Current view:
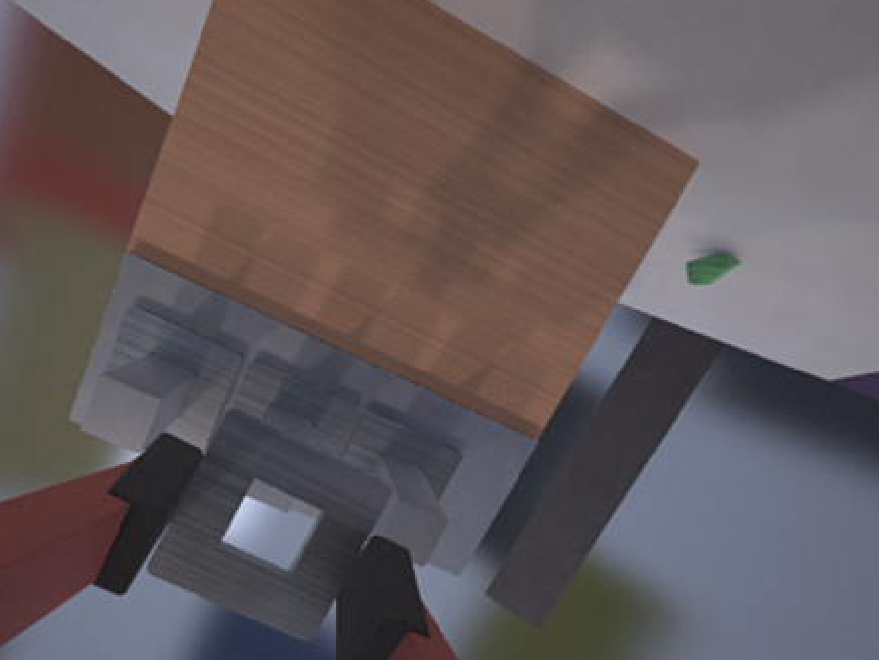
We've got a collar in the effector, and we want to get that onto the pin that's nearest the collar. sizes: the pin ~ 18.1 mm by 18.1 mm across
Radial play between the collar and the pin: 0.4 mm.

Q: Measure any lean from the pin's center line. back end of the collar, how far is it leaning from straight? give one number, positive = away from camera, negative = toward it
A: -9°
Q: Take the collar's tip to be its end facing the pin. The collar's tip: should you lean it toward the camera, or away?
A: toward
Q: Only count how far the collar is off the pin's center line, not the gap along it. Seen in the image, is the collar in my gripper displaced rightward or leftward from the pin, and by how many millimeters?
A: Rightward, 2 mm
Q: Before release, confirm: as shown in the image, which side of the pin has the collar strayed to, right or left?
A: Right
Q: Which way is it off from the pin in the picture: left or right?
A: Right
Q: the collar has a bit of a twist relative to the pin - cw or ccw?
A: cw
